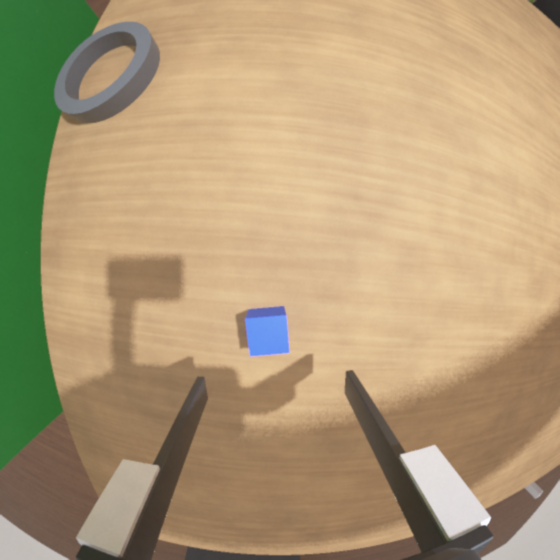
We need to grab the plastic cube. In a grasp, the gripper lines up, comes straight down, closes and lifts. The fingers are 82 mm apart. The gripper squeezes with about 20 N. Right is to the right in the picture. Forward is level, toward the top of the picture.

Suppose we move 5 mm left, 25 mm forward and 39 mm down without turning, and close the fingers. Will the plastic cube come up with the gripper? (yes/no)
yes

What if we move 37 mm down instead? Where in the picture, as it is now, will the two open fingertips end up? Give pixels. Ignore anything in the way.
(217, 362) and (331, 357)

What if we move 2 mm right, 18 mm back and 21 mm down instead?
(218, 395) and (337, 389)

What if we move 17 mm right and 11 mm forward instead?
(233, 372) and (373, 363)

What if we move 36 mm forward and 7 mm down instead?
(203, 328) and (346, 322)

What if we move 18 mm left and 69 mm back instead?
(194, 464) and (309, 464)

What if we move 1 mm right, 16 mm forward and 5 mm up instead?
(203, 367) and (351, 361)

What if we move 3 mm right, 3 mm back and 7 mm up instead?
(209, 398) and (352, 391)
